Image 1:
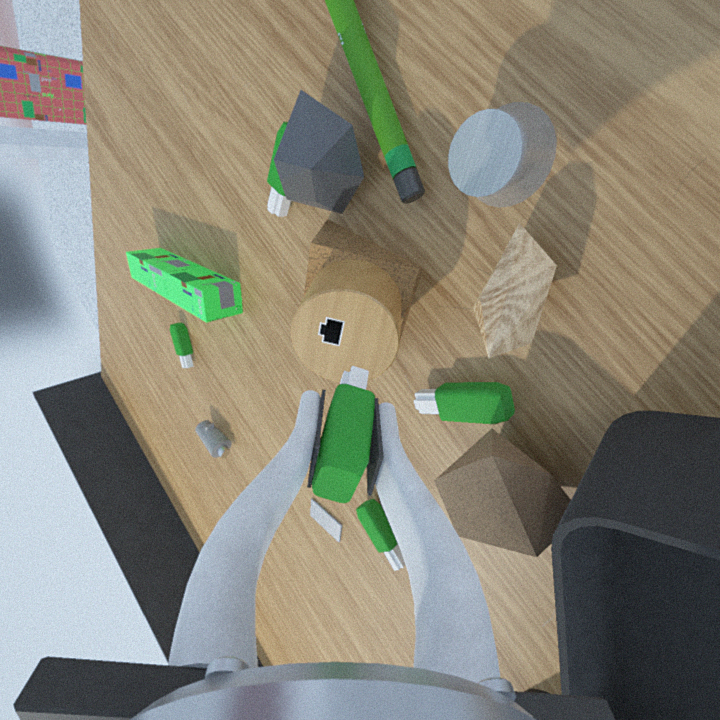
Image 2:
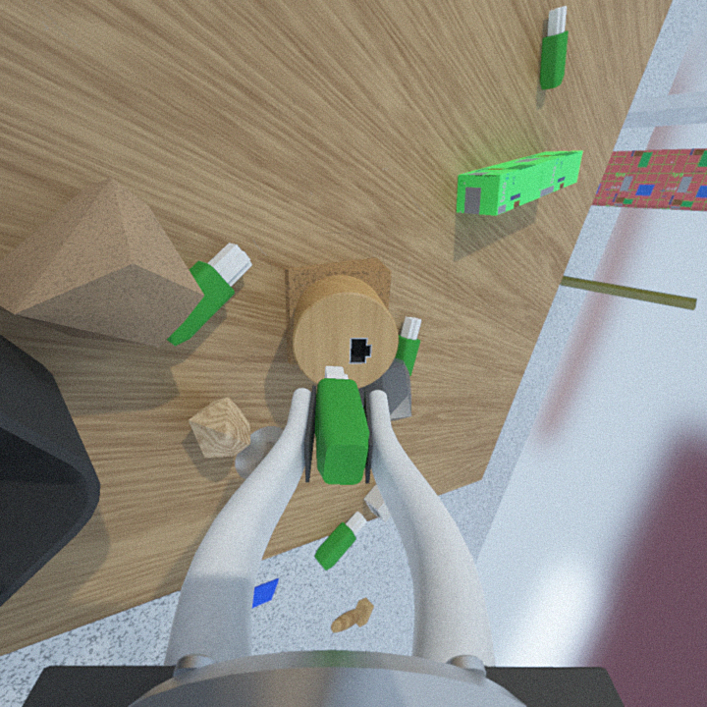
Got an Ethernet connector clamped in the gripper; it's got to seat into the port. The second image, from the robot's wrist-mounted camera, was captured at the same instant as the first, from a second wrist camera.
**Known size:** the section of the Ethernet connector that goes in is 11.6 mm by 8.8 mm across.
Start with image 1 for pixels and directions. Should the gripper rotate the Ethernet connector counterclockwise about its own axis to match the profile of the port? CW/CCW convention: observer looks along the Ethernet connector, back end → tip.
Yes
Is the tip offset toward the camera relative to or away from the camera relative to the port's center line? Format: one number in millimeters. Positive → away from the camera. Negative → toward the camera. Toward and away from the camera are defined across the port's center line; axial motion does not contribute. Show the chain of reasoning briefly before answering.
Image 1: tip at [356, 379], port at [333, 331]
Image 2: tip at [332, 379], port at [358, 350]
Let g be the gap along the axis, d the offset away from image 1's camera, and s the offset to the right in image 1
s ≈ 14.2 mm
In image 1 it looks 14.5 mm out along the axis: 0.53 g + 0.84 d - 0.07 s = 14.5
In image 2 it looks 7.4 mm out along the axis: 0.42 g - 0.85 d - 0.33 s = 7.4
Solving: g = 29.0 mm, d = 0.1 mm
=> 0.1
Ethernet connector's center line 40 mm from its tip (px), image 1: [340, 459]
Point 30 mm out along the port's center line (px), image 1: [319, 371]
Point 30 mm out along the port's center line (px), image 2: [368, 380]
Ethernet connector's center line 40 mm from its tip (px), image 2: [341, 443]
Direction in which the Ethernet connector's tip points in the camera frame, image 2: [-0.12, -0.42, 0.90]
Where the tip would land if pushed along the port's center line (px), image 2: [328, 350]
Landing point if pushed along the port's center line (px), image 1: [363, 340]
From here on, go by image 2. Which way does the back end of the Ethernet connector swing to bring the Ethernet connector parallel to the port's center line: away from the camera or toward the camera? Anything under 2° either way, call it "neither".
neither
